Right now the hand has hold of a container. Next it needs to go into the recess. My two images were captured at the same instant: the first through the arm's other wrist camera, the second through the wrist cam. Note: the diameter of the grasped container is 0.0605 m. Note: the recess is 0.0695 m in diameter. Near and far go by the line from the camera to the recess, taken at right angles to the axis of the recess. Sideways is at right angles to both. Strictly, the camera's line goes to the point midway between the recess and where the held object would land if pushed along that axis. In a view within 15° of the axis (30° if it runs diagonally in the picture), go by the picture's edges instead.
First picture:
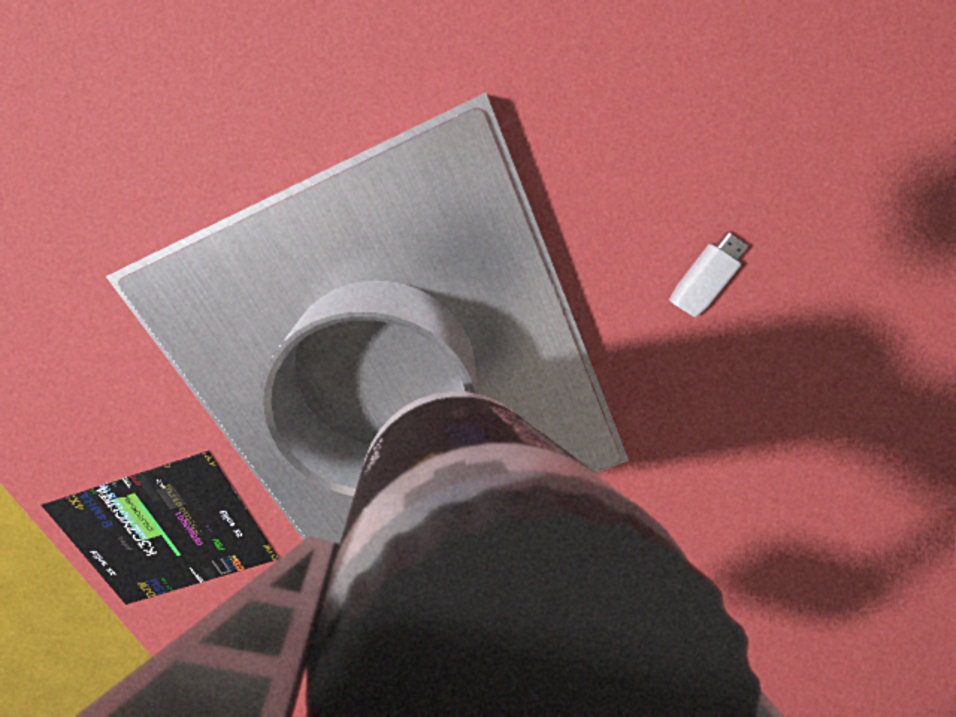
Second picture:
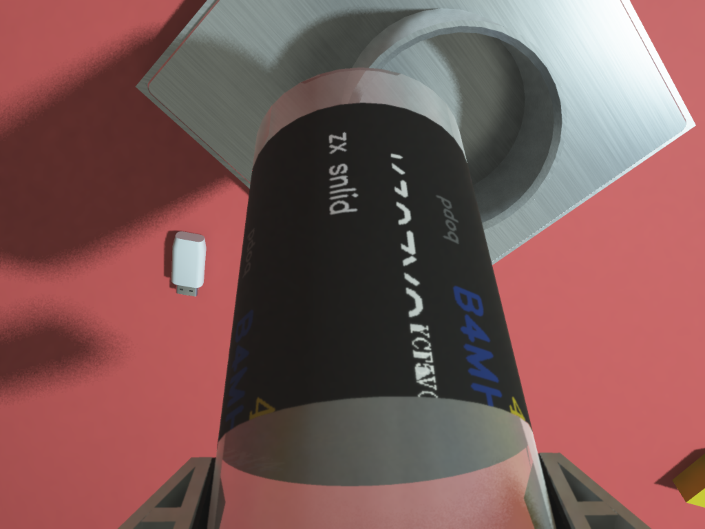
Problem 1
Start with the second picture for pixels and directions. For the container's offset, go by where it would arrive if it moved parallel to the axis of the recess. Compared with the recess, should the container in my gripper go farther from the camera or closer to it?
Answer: It should go farther from the camera.
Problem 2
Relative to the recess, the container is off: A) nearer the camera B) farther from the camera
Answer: A
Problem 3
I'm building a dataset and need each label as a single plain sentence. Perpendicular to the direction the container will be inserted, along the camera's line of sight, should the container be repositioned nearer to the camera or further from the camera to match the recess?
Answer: It should be repositioned further from the camera.
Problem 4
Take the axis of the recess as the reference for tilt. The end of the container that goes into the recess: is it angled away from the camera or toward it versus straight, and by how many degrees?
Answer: Toward the camera, 21°
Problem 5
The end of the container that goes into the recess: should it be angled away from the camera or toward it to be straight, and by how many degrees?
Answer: Away from the camera, 21°
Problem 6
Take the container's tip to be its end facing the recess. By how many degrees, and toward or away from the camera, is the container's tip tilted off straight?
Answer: 21 degrees, toward the camera.
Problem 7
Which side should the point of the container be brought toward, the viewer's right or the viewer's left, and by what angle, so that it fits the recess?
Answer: The viewer's left, 7°
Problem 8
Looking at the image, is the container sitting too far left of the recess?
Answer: Yes
